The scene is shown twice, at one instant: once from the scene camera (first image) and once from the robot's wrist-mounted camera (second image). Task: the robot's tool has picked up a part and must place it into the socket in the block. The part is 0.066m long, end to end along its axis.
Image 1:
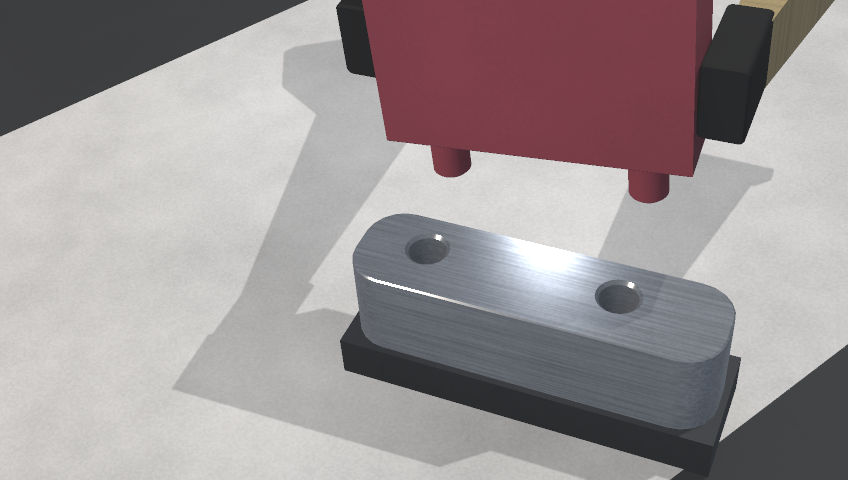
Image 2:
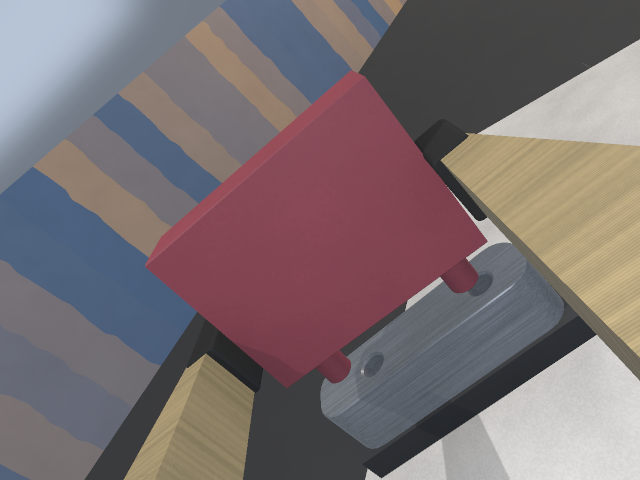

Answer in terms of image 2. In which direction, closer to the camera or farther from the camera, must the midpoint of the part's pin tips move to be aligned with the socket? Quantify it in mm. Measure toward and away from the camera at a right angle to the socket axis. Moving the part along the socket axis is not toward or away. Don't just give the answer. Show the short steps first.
Image 2: leading end at [401, 328], socket at [423, 325]
Image 1: leading end at [548, 179], socket at [520, 272]
Let g be the gap along the axis, d the offset away from image 2's camera, and s the offset downward in image 2
s ≈ 5.5 mm
In image 2 it looks 4.0 mm out along the axis: 0.81 g + 0.58 d - 0.01 s = 4.0
In image 1 it looks 21.1 mm out along the axis: 0.72 g - 0.69 d - 0.04 s = 21.1
Solving: g = 15.5 mm, d = -14.7 mm
=> farther, 14.7 mm
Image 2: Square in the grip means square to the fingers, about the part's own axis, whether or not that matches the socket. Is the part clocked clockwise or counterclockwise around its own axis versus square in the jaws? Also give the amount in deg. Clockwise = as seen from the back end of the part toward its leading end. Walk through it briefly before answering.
Across its leading end, its midline runs from [330, 379] to [477, 273]
Square in the fingers, that would run from [329, 376] to [479, 276]
So it's rolled about 3° counterclockwise
=> counterclockwise, 3 degrees
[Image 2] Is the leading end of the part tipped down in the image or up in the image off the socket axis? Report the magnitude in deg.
down, 4 degrees
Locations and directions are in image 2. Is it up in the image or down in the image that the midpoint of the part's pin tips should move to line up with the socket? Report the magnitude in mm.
up, 5.5 mm
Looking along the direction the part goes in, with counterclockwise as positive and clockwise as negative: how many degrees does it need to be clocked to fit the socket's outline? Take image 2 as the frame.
-3°
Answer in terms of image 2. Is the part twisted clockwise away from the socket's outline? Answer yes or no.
No
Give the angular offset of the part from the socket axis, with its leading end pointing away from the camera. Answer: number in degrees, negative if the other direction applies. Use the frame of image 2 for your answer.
2
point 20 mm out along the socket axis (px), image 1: [520, 205]
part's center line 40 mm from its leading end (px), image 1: [536, 27]
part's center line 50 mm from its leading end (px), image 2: [291, 211]
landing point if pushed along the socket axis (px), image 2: [432, 357]
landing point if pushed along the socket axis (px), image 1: [547, 230]
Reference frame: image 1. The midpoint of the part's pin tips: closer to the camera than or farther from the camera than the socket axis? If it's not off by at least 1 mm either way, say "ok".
farther
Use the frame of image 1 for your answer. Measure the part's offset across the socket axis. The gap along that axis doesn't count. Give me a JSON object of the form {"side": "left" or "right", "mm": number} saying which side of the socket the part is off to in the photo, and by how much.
{"side": "right", "mm": 6.2}
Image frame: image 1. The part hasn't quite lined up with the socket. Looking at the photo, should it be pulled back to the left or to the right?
It should be pulled back to the left.
